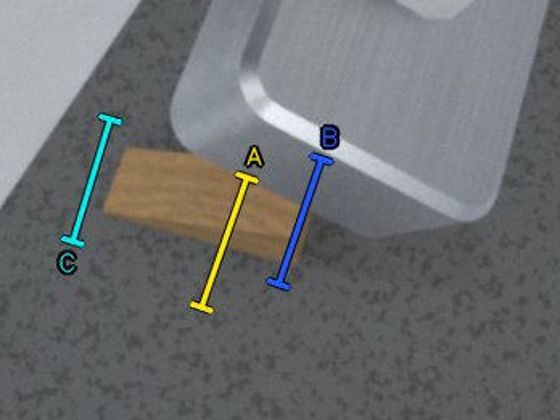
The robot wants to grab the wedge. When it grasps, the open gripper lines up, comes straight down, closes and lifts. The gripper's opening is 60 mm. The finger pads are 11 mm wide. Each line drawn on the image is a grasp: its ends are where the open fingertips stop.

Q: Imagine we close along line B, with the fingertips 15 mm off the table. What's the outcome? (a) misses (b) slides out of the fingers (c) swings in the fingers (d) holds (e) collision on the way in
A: d
